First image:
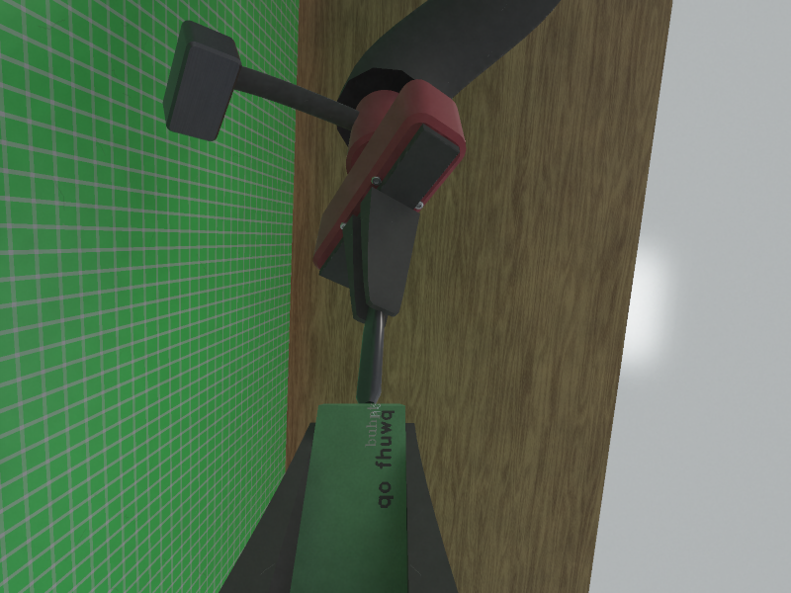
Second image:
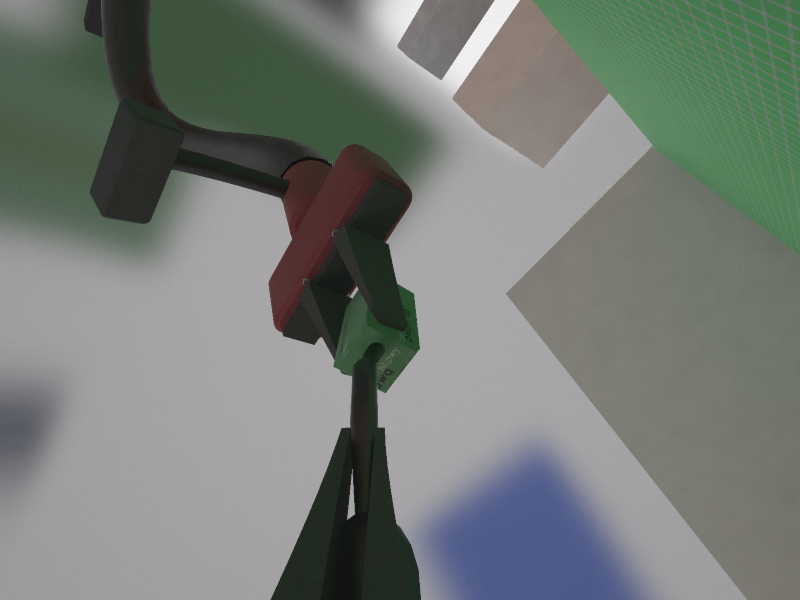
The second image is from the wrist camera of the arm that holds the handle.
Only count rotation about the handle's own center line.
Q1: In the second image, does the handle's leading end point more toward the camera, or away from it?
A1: Away
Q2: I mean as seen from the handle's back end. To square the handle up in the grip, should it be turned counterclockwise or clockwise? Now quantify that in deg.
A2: Clockwise, 13°
